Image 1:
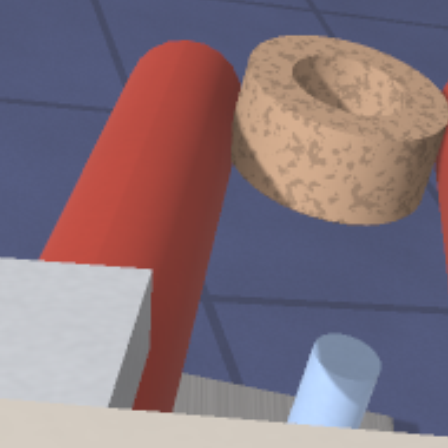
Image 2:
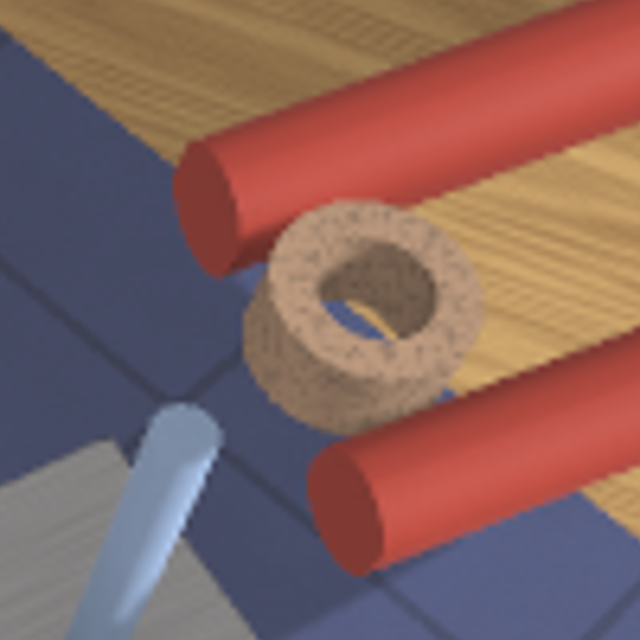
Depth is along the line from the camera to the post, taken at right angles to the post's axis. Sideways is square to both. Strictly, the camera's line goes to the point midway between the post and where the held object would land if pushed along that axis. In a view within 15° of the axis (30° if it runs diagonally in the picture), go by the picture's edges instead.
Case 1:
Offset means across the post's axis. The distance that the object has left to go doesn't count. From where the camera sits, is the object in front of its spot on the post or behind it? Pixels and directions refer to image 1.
in front
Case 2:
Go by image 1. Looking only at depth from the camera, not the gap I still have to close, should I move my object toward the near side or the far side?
Toward the far side.
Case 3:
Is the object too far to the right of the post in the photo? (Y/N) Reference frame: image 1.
N
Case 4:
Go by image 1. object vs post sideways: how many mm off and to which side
7.7 mm, left
